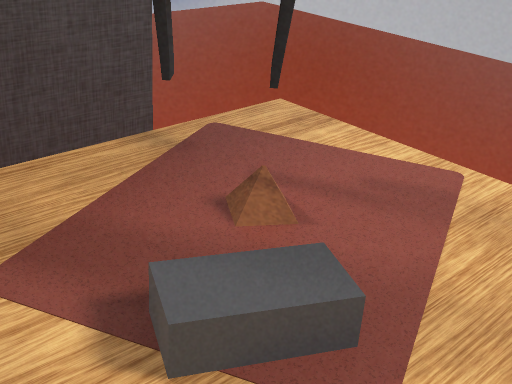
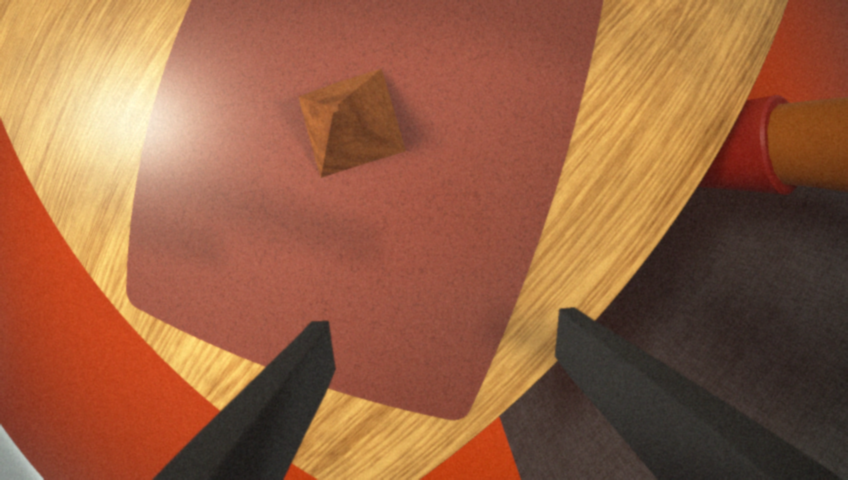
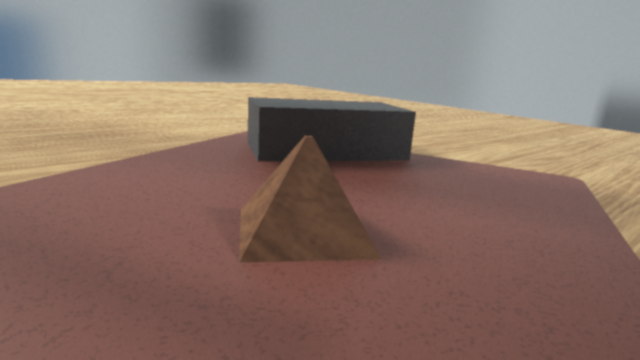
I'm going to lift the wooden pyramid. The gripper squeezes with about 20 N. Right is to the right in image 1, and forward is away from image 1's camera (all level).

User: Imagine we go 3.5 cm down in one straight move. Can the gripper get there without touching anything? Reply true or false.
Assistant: true
